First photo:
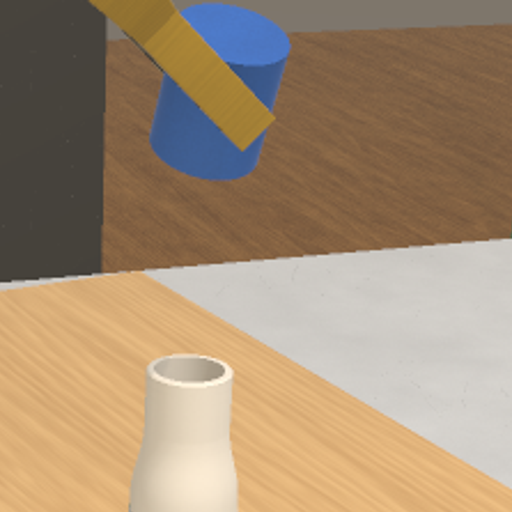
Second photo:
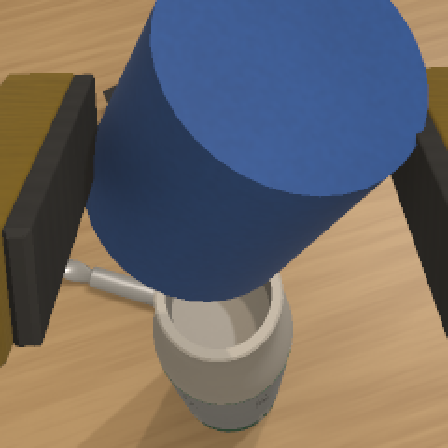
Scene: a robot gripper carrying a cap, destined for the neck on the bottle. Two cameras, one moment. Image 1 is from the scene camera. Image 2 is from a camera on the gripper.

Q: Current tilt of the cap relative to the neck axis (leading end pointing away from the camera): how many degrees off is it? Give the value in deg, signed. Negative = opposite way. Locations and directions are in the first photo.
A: 18

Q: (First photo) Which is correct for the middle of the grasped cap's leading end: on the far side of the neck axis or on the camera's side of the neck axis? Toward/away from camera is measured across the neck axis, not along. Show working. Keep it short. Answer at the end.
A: Leading end at (203, 149), neck at (189, 369)
Gap along the axis ≈ 48.9 mm
Pushed straight on, it lands at (193, 367)
Its miss has a component of 1.7 px away from the camera
Scale that way ≈ 1.61 px/mm
Offset = 1.7 / 1.61 = 1.1 mm
=> Far side

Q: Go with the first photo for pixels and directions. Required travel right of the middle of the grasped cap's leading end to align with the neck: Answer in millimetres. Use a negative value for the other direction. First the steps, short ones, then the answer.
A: Leading end at (203, 149), neck at (189, 369)
Gap along the axis ≈ 48.9 mm
Pushed straight on, it lands at (193, 367)
Its miss has a component of 3.4 px right
Scale that way ≈ 4.49 px/mm
Offset = 3.4 / 4.49 = 0.8 mm
=> -0.8

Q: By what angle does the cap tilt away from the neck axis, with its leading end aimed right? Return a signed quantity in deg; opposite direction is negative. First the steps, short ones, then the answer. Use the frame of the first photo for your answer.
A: Leading end at (203, 149)
20 mm back along its center line: (225, 64)
If it were straight, that would be at (208, 51)
The difference has a component of 17.8 px right
At about 4.92 px/mm, that's 17.8 / 4.92 = 3.6 mm
Its back end leans asin(3.6 / 20) = 10° that way, so its leading end points left
=> -10
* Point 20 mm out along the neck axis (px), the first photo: (193, 282)
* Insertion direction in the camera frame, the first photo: [-0.03, 0.89, 0.46]
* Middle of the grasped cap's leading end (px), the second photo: (196, 187)
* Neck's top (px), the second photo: (218, 293)
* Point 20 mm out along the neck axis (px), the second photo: (213, 262)
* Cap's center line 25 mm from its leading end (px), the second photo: (286, 66)
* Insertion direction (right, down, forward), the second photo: [0.00, 0.47, 0.88]
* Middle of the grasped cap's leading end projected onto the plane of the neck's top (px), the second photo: (212, 286)

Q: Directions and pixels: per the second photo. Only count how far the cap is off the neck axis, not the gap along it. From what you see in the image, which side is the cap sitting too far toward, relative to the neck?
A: The left

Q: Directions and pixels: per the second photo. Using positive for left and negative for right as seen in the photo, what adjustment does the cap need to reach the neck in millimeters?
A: -0.9 mm
